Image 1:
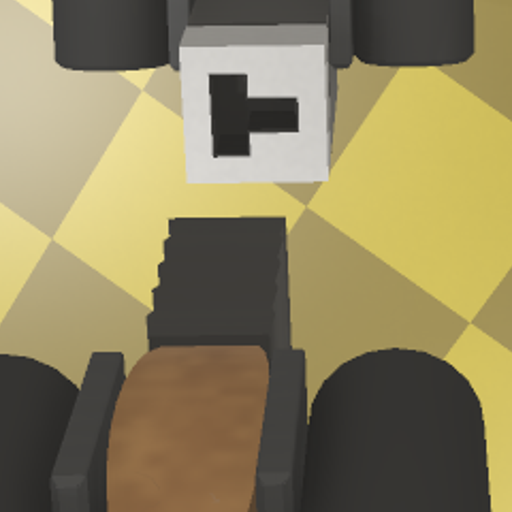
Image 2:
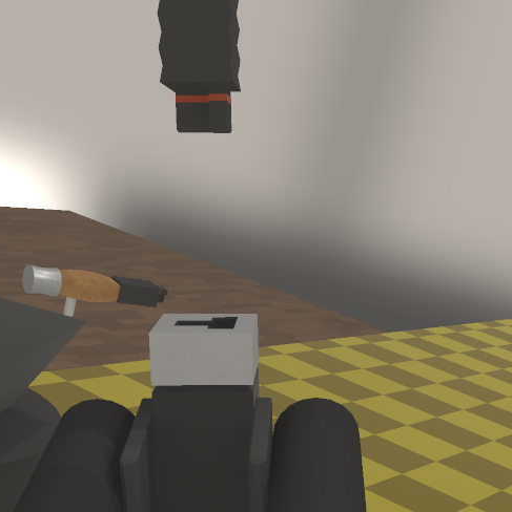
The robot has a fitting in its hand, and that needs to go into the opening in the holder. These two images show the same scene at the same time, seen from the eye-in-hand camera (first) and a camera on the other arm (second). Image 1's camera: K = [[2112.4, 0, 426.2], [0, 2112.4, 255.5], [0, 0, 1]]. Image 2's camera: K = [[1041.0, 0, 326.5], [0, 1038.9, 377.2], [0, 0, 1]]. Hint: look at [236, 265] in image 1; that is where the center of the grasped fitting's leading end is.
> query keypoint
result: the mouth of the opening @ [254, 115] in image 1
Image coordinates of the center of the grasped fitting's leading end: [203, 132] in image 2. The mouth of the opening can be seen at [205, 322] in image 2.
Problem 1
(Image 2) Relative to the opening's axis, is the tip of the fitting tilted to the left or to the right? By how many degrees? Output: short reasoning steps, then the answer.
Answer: Tip at [203, 132]
10 mm back along its center line: [201, 44]
If it were straight, that would be at [201, 44]
The difference has a component of 0.2 px to the right
At about 8.61 px/mm, that's 0.2 / 8.61 = 0.0 mm
Its back end leans asin(0.0 / 10) = 0° that way
Answer: 0°
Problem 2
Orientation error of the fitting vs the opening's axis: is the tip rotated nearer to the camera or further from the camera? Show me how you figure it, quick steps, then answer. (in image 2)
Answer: Tip at [203, 132]
10 mm back along its center line: [201, 44]
If it were straight, that would be at [201, 44]
The difference has a component of 0.4 px further from the camera
At about 0.53 px/mm, that's 0.4 / 0.53 = 0.8 mm
Its back end leans asin(0.8 / 10) = 5° that way, so its tip points nearer to the camera
Answer: Nearer
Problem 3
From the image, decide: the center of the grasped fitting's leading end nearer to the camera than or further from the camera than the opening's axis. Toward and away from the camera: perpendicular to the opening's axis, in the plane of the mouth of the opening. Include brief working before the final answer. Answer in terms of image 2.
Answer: Image 2: tip at [203, 132], opening at [205, 322]
Image 1: tip at [236, 265], opening at [254, 115]
Let g be the gap along the axis, d the offset away from image 2's camera, and s the offset to the right in image 2
s ≈ 0.5 mm
In image 2 it looks 22.7 mm out along the axis: 0.98 g + 0.2 d = 22.7
In image 1 it looks 11.1 mm out along the axis: 0.32 g + 0.89 d + 0.32 s = 11.1
Solving: g = 22.3 mm, d = 4.3 mm
Answer: Further
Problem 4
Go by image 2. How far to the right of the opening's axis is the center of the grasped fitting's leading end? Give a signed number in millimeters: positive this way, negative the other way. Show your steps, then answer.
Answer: Tip at [203, 132], opening at [205, 322]
Gap along the axis ≈ 22.3 mm
Pushed straight in, it lands at [209, 316]
Its miss has a component of 4.0 px to the right
Scale that way ≈ 8.23 px/mm
Offset = 4.0 / 8.23 = 0.5 mm
Answer: 0.5
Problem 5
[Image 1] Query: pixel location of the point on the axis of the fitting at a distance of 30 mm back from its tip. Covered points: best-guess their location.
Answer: [203, 484]
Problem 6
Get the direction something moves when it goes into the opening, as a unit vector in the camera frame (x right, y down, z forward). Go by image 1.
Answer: [-0.01, -0.37, 0.93]
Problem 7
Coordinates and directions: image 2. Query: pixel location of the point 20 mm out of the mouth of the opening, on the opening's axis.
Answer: [200, 153]
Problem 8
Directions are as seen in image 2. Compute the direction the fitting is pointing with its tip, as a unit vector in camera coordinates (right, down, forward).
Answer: [0.01, 0.98, 0.18]
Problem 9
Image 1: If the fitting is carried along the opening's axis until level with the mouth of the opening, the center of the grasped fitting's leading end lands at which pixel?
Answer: [256, 164]
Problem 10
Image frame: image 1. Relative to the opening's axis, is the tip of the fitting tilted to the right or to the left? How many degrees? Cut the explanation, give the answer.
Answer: Left, 1°
